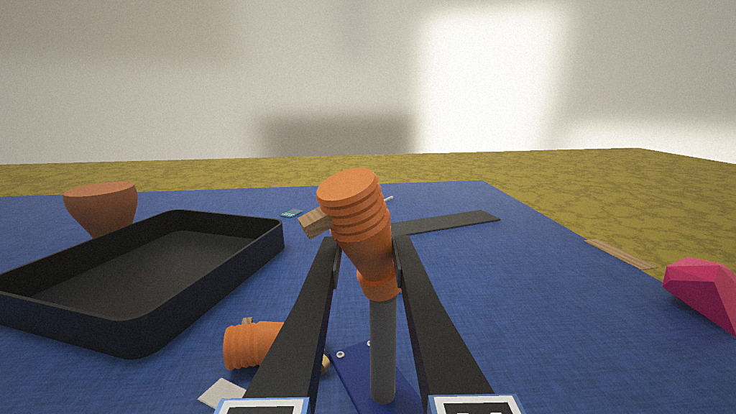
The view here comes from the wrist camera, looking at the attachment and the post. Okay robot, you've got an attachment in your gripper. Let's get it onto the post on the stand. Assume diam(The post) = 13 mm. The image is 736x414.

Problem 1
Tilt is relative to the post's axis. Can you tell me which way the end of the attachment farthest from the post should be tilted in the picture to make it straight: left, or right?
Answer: Right

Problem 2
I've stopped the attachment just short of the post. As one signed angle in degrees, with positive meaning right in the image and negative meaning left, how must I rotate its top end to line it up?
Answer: 15°

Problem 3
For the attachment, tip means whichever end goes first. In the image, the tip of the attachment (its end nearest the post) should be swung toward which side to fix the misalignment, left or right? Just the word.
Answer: left

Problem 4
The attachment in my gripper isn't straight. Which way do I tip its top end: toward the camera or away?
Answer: Away from the camera.

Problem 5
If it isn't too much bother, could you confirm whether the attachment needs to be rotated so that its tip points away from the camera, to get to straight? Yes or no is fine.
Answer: No
